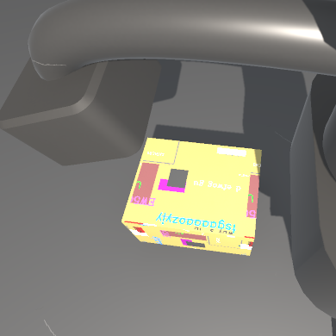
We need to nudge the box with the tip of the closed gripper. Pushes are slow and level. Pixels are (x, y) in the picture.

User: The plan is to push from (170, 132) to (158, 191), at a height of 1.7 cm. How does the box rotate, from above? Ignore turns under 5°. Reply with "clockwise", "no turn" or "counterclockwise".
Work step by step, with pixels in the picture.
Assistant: In the picture, it goes mostly down.
The center of mass is at (199, 197).
The push's line passes left of the center of mass.
Pushing down, left of the center of mass, turns it counterclockwise.
Answer: counterclockwise
